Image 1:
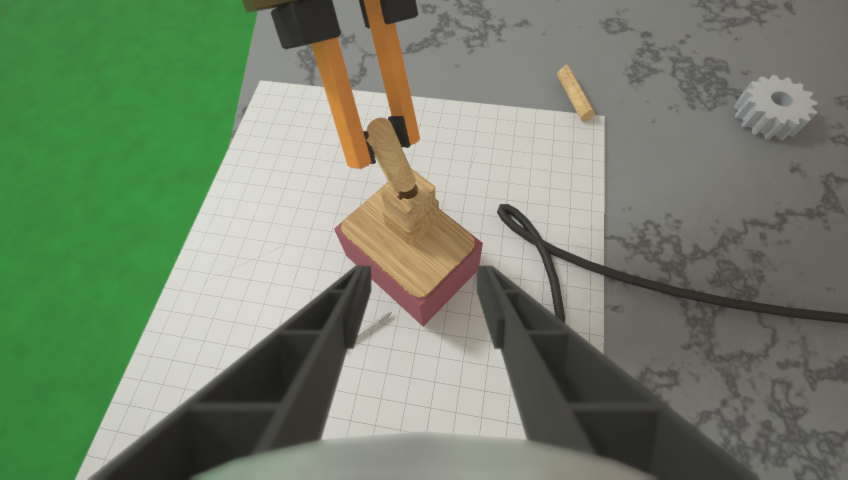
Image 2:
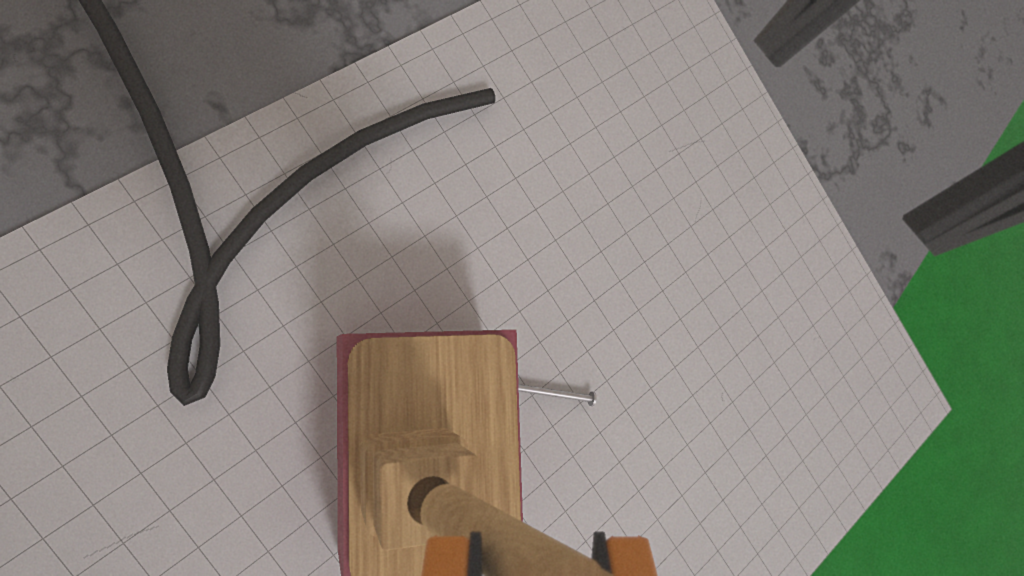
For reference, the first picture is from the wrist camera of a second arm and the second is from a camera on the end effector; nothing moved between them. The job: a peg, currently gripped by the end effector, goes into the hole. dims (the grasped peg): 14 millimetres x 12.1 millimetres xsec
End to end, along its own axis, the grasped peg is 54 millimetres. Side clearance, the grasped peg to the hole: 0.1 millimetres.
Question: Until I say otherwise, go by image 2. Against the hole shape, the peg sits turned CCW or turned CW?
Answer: CW
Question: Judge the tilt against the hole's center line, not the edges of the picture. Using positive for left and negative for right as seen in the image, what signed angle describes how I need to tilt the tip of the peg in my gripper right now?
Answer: -11°
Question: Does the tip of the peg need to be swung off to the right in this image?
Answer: Yes.
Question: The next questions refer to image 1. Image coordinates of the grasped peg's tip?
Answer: (405, 182)
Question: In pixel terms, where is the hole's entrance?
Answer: (408, 190)
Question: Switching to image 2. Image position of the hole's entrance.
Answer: (431, 500)
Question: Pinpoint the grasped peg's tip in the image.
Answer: (444, 510)
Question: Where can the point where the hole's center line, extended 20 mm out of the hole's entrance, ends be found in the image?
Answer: (448, 523)
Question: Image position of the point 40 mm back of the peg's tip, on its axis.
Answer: (531, 566)
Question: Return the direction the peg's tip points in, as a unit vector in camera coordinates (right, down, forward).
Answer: [-0.50, 0.07, 0.86]
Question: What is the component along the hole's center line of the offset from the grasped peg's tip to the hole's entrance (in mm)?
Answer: 9.7 mm
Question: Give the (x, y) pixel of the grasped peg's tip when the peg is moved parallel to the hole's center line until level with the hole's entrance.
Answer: (436, 500)
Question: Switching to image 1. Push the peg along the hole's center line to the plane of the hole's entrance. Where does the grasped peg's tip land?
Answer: (406, 191)
